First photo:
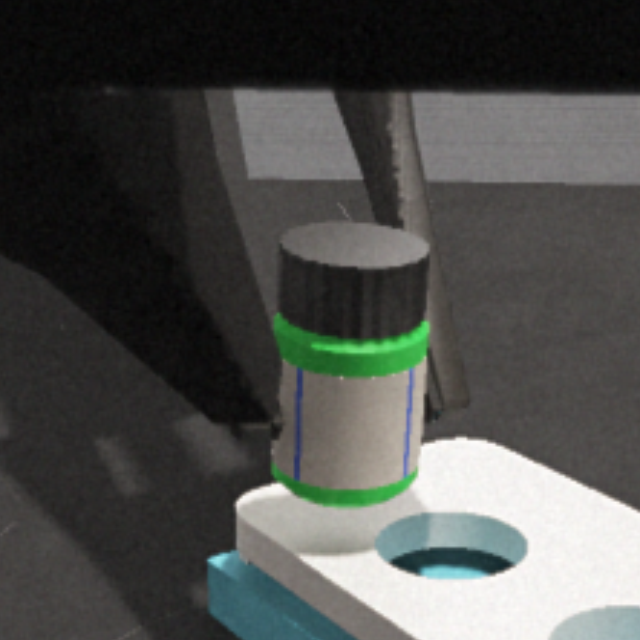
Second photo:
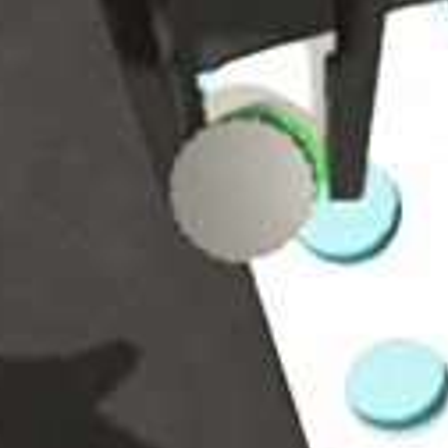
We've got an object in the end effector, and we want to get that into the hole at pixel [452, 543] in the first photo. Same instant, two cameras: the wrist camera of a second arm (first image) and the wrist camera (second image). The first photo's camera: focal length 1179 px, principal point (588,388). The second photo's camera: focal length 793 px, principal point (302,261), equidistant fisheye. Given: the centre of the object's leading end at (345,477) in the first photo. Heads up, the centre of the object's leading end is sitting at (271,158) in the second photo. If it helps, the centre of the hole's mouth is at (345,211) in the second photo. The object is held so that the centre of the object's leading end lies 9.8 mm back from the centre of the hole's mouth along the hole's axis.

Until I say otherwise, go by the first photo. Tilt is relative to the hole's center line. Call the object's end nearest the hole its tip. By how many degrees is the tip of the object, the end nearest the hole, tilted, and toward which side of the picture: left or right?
2° to the left
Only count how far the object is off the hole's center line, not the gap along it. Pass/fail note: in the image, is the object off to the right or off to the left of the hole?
Off to the left
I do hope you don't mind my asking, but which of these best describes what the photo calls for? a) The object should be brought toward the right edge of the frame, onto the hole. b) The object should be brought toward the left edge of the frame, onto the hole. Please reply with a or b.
a
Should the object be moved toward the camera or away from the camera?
toward the camera
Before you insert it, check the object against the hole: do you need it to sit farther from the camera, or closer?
Closer
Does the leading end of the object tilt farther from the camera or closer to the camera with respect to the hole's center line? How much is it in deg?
5° farther
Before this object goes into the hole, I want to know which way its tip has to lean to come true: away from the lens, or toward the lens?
Toward the lens
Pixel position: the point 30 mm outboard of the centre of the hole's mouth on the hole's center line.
(459,384)
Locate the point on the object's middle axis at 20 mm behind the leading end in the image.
(350,375)
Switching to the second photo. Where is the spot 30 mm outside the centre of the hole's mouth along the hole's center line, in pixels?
(341,226)
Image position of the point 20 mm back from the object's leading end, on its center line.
(259,171)
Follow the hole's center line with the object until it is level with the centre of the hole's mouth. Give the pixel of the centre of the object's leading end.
(276,156)
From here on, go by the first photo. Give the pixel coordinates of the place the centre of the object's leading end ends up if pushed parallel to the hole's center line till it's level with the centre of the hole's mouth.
(345,527)
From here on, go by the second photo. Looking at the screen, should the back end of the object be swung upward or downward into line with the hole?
upward
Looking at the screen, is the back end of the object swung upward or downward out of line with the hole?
downward
